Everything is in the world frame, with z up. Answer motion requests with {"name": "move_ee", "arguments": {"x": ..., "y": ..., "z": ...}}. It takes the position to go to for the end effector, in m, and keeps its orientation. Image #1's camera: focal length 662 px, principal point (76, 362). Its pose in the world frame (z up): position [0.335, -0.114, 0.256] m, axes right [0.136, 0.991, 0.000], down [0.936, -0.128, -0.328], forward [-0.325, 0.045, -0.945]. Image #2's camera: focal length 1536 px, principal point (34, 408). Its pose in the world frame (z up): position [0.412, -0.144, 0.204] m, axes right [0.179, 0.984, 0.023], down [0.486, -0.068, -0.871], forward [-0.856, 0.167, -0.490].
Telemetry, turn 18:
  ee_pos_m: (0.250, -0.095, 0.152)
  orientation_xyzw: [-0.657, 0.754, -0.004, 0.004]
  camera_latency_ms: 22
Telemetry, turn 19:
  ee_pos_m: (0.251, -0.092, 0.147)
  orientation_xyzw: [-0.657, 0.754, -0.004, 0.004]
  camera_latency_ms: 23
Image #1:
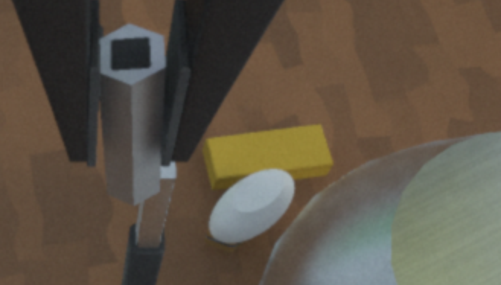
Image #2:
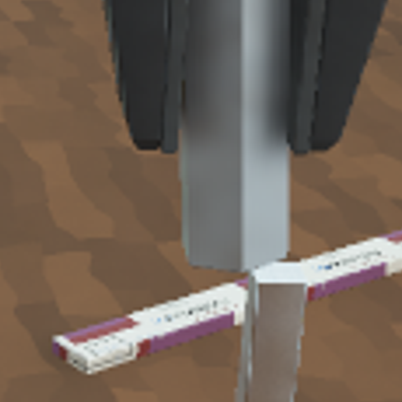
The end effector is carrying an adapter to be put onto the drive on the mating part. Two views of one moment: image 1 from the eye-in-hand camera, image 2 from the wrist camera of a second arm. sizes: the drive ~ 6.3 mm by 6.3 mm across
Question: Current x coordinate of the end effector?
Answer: 0.251 m
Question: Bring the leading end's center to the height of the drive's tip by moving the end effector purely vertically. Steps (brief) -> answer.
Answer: Now at (0.251, -0.092, 0.147)
Move by (0.000, 0.000, -0.006)
x: 0.251 + 0.000 = 0.251
y: -0.092 + 0.000 = -0.092
z: 0.147 - 0.006 = 0.141
=> {"name": "move_ee", "arguments": {"x": 0.251, "y": -0.092, "z": 0.141}}
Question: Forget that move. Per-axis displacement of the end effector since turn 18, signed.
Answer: (0.001, 0.003, -0.005)
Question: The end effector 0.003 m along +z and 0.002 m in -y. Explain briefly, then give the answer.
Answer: Now at (0.251, -0.092, 0.147)
Move by (0.000, -0.002, 0.003)
x: 0.251 + 0.000 = 0.251
y: -0.092 - 0.002 = -0.094
z: 0.147 + 0.003 = 0.150
=> {"name": "move_ee", "arguments": {"x": 0.251, "y": -0.094, "z": 0.150}}
